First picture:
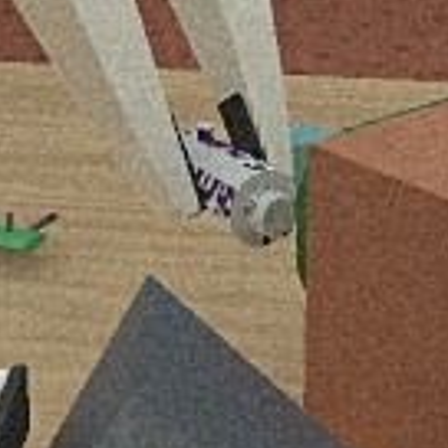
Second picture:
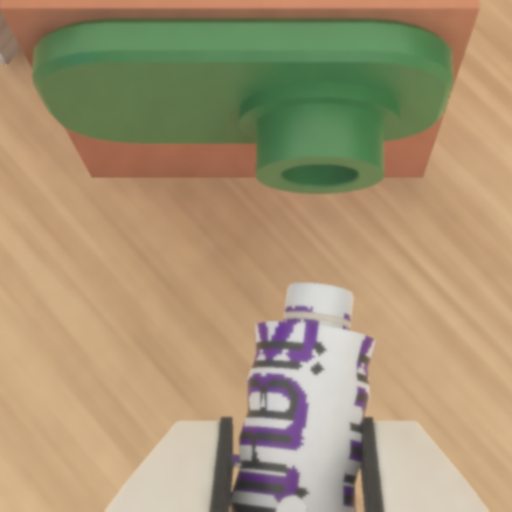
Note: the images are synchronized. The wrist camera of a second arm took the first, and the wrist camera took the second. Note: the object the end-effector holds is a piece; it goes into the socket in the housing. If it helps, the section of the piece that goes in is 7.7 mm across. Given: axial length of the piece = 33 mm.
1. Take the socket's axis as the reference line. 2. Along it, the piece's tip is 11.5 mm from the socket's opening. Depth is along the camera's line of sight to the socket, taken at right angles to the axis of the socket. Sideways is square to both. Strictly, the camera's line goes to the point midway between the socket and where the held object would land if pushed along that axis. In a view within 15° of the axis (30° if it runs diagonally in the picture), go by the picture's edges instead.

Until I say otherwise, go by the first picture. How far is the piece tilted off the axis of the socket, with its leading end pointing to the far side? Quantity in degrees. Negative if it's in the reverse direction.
-7
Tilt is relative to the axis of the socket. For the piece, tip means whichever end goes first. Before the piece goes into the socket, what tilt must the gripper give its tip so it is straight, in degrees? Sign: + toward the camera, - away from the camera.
-7°
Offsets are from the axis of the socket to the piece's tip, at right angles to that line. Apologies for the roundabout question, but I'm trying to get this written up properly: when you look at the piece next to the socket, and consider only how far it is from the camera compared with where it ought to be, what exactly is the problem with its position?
It's too far from the camera
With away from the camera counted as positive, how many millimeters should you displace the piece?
-3.7 mm
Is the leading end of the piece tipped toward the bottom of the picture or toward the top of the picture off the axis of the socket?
Down
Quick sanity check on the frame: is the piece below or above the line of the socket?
Below
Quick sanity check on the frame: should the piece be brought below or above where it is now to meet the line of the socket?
Above
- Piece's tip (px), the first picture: [280, 217]
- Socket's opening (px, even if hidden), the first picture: [328, 198]
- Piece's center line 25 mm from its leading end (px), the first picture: [205, 174]
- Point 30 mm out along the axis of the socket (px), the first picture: [213, 148]
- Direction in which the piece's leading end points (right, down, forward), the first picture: [0.58, 0.18, -0.80]
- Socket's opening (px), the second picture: [320, 176]
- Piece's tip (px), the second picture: [320, 289]
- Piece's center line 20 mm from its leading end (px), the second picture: [298, 468]
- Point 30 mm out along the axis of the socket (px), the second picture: [321, 450]
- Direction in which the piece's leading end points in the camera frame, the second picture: [0.13, -0.93, 0.33]
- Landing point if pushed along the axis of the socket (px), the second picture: [320, 193]
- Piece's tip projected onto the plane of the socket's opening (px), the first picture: [326, 239]
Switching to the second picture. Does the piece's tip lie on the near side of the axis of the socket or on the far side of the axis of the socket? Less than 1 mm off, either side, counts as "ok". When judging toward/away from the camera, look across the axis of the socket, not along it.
Far side
